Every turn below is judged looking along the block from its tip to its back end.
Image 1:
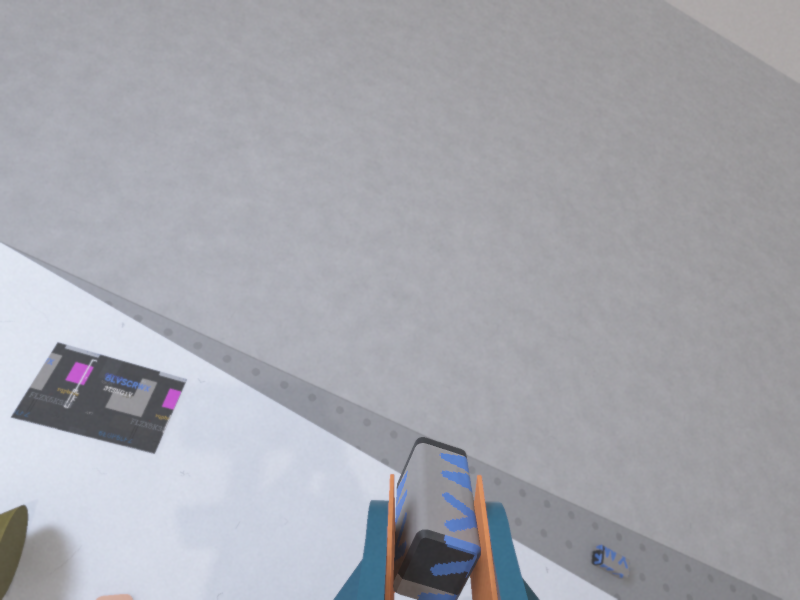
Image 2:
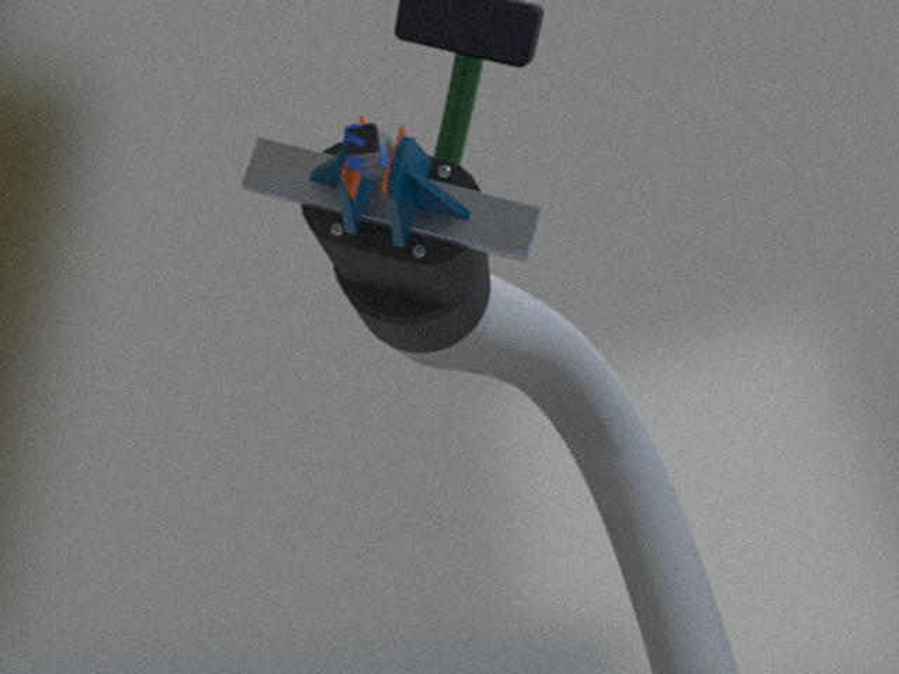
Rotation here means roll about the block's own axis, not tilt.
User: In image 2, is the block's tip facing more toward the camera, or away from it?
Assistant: Toward
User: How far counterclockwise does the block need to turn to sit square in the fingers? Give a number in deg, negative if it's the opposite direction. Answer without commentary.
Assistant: -20
